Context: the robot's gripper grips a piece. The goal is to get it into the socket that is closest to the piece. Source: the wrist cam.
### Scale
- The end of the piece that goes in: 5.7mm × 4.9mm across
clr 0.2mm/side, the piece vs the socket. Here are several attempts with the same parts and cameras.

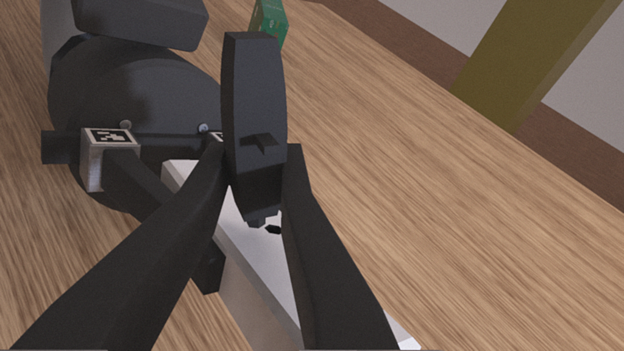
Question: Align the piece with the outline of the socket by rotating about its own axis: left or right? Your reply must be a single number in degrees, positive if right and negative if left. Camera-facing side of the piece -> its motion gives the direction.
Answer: +11

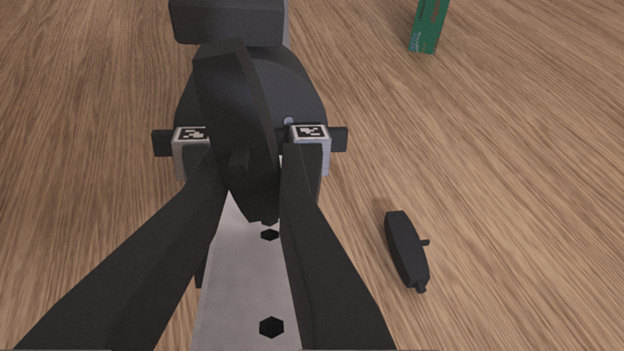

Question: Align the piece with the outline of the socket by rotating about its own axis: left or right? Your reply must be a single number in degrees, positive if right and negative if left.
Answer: +4

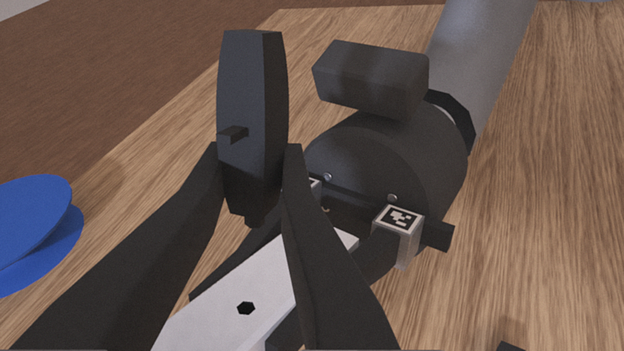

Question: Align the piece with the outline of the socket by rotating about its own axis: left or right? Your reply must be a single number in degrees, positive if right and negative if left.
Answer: -15

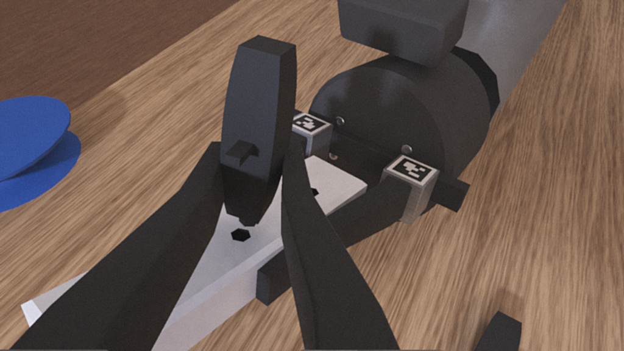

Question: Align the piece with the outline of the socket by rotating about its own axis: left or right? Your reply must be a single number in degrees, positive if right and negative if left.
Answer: -23

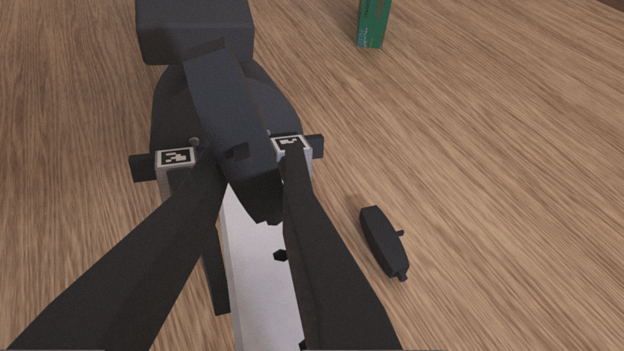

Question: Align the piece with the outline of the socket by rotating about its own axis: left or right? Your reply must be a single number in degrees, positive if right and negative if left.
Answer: +3

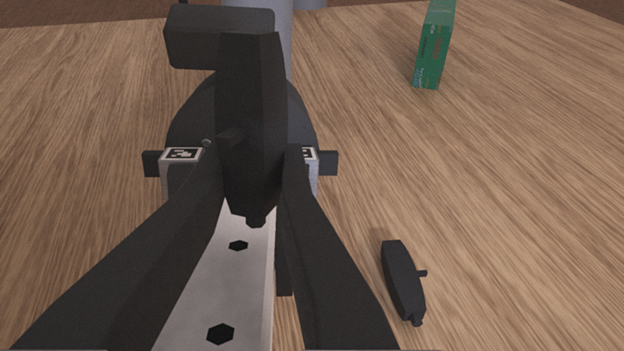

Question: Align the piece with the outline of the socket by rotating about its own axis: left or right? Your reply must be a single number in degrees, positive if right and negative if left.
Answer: +23

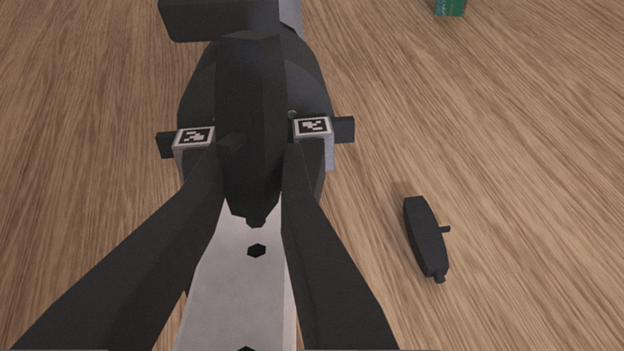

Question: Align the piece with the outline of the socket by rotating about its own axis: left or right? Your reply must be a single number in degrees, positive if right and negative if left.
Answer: +21

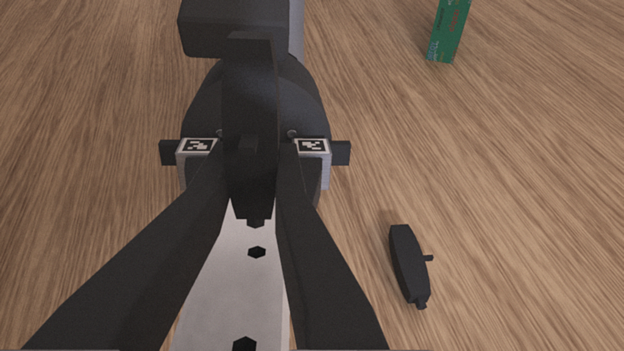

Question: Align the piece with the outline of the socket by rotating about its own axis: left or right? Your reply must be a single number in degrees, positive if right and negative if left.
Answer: 0
